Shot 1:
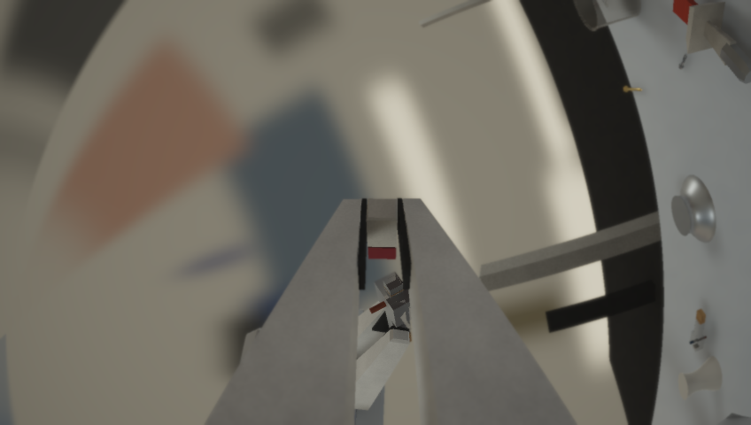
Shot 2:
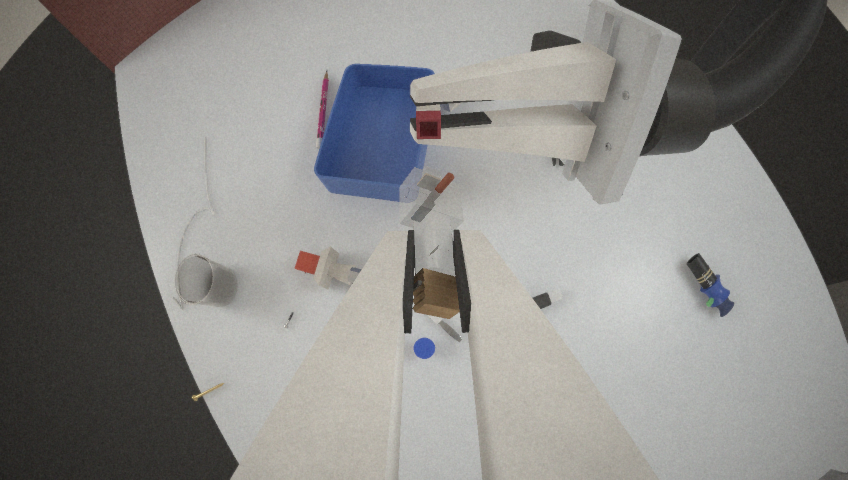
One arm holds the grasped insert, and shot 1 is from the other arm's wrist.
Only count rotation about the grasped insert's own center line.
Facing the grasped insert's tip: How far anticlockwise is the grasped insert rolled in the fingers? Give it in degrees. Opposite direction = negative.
31
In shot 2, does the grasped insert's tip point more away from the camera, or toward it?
away
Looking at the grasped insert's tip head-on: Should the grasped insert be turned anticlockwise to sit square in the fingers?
no
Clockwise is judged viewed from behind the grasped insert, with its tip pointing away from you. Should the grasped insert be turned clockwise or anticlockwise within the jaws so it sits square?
anticlockwise
